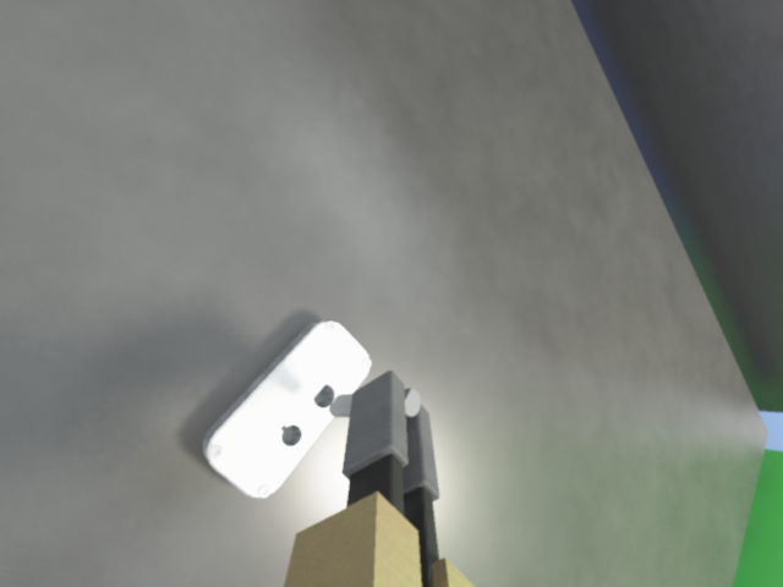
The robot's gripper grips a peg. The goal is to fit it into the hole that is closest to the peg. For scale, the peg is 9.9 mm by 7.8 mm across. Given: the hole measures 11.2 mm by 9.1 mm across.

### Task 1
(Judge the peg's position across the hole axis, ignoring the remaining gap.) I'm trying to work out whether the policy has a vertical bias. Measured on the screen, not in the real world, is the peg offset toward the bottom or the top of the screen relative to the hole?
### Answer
Bottom
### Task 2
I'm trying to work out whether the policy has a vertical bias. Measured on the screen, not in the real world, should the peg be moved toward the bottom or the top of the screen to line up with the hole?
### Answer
Top
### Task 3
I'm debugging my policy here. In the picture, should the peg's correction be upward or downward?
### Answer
Upward
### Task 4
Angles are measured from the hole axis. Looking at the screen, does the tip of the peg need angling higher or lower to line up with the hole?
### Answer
Higher
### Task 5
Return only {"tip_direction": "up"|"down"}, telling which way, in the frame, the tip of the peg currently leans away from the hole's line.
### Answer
{"tip_direction": "down"}
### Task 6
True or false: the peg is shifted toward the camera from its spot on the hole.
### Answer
True
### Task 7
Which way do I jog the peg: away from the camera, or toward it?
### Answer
away
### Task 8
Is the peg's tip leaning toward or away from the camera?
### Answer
It's leaning toward the camera.
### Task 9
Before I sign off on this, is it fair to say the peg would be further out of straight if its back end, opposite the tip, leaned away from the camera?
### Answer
Yes
